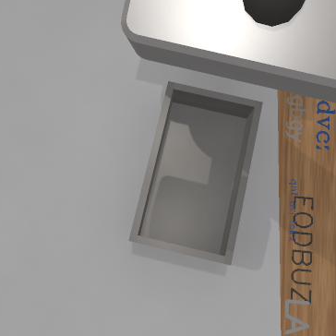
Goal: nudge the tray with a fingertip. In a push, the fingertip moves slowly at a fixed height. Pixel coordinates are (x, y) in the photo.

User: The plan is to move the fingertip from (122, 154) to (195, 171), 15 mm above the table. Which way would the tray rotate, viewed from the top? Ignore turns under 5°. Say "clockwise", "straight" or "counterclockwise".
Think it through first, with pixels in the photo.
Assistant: In the photo, it goes mostly right.
The center of mass is at (195, 173).
The push's line passes through the center of mass.
Pushing right, through the center of mass, slides it with almost no turn.
Answer: straight
